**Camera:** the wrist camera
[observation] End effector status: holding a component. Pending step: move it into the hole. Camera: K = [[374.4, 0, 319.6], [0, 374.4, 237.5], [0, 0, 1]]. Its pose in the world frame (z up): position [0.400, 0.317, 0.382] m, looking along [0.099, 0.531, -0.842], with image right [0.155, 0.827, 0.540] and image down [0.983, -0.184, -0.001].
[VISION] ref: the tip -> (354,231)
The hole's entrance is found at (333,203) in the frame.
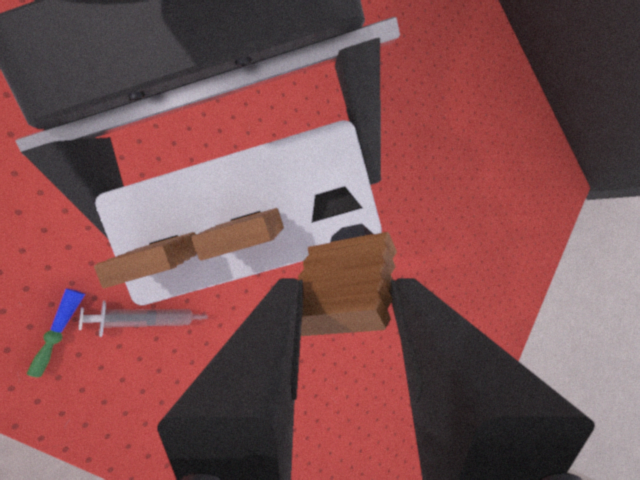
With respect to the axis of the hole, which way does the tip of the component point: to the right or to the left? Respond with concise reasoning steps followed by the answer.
Tip at (354,231)
20 mm back along its center line: (342,289)
If it were straight, that would be at (360,245)
The difference has a component of 16.6 px to the left
At about 4.55 px/mm, that's 16.6 / 4.55 = 3.6 mm
Its rear end leans asin(3.6 / 20) = 10° that way, so its tip points to the right
Answer: right
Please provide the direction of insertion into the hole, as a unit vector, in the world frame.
[-0.06, 0.58, -0.81]
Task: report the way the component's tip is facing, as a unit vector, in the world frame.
[-0.56, 0.67, -0.49]
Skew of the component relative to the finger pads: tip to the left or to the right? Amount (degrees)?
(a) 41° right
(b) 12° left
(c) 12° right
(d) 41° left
c
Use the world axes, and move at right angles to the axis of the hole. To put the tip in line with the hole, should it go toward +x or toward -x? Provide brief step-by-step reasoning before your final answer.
Move to the right ≈ -5.6 mm, along [0.16, 0.81, 0.56]
Move toward the bottom of the picture ≈ -5.8 mm, along [0.99, -0.09, -0.14]
x: -5.6 × 0.16 + -5.8 × 0.99 = -6.6 mm
Answer: -x
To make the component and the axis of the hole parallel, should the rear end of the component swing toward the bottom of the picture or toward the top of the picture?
up
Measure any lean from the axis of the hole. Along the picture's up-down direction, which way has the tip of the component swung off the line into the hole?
Upward
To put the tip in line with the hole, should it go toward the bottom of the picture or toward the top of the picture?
up
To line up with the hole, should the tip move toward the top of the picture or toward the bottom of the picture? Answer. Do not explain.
up
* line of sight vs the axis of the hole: 4°
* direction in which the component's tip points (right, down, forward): [0.21, -0.67, 0.71]
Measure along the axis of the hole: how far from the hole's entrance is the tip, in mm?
Hard to tell when looking along the axis: probably 11 to 24 mm. A look from the side would help.
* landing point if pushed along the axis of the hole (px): (350,221)
